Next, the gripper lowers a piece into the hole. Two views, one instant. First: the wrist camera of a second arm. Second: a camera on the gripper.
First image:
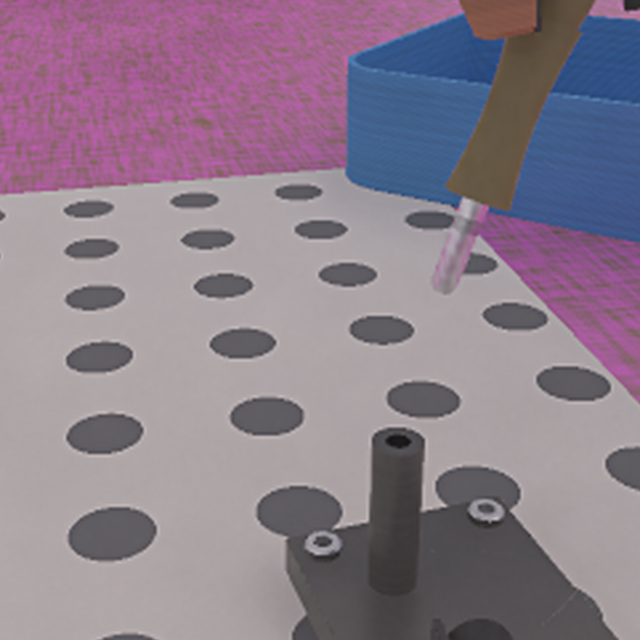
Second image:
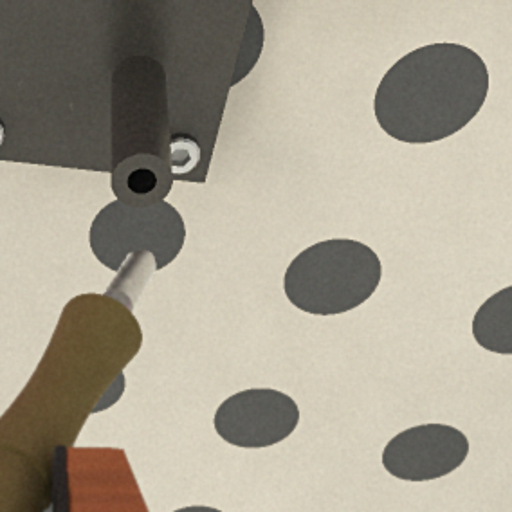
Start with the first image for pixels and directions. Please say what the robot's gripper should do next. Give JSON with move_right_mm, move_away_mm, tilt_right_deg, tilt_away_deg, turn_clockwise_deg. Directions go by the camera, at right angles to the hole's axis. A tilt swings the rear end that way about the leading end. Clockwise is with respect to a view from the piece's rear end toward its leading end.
{"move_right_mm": -5.2, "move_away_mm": 6.8, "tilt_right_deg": -18, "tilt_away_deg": -12, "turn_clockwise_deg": 0}
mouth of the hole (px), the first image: [398, 441]
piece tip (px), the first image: [440, 291]
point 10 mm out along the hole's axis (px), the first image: [400, 387]
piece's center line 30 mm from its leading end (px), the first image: [522, 84]
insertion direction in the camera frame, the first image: [0.03, 0.89, 0.46]
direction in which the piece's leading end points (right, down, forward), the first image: [-0.30, 0.90, 0.31]
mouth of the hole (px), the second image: [141, 181]
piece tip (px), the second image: [144, 258]
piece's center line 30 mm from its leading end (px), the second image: [43, 422]
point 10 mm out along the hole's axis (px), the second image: [143, 222]
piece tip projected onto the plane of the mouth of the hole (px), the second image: [139, 126]
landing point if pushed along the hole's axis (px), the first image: [430, 466]
